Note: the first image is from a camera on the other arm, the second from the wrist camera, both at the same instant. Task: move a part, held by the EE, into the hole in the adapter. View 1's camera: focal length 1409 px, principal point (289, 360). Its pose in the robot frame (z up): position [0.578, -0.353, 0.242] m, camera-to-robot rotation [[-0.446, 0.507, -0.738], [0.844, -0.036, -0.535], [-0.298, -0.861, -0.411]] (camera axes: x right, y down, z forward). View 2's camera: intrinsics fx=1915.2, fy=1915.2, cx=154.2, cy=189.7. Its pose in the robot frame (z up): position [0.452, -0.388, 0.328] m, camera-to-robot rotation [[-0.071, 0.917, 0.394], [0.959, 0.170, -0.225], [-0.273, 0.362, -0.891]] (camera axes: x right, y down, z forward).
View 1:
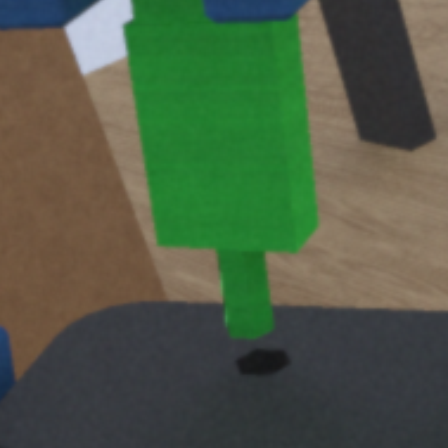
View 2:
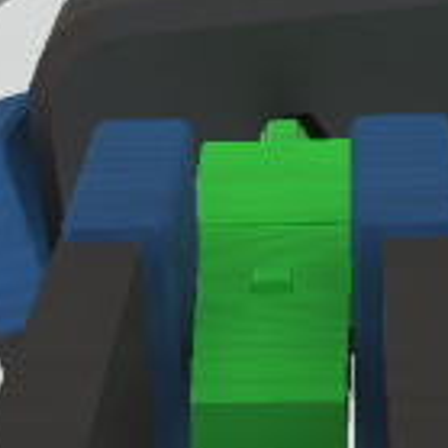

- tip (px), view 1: (250, 328)
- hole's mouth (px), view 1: (263, 362)
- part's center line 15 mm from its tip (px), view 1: (225, 133)
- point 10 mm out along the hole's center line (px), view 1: (247, 238)
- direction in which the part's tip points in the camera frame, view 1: [0.10, 0.88, 0.46]
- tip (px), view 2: (284, 141)
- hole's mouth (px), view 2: (298, 139)
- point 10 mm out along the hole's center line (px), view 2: (298, 187)
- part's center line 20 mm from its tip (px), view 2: (278, 240)
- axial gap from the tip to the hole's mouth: 2 mm
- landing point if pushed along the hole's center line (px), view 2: (284, 130)
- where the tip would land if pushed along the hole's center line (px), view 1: (254, 356)
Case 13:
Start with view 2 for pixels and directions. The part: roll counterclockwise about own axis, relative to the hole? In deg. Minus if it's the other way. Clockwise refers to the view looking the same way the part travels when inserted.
-3.8
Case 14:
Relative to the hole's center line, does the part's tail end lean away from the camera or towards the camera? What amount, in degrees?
1.5 deg towards
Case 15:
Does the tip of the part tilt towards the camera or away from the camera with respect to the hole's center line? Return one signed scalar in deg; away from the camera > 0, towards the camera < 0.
1.5
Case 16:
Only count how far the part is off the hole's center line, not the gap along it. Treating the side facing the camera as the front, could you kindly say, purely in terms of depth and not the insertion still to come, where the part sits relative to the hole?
In front of it
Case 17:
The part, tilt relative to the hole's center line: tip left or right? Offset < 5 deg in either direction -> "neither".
neither
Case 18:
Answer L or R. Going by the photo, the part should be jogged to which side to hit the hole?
R
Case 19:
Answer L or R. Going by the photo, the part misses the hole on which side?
L
